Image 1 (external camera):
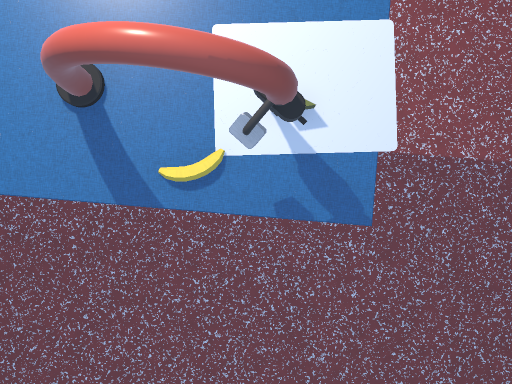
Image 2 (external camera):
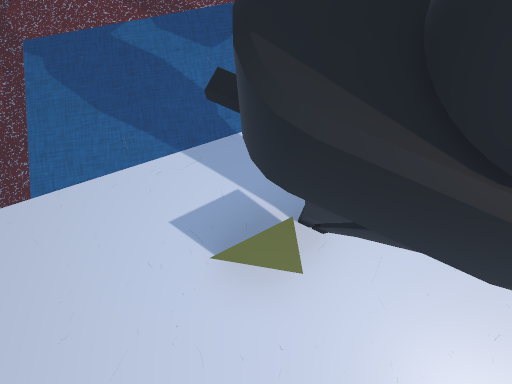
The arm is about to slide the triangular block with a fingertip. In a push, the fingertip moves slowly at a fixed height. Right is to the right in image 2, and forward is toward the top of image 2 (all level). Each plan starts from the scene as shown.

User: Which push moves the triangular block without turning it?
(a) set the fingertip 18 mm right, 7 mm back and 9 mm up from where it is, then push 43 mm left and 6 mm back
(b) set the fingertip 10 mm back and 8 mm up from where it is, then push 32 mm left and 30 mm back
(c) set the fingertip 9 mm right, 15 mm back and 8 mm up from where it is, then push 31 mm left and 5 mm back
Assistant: (c)
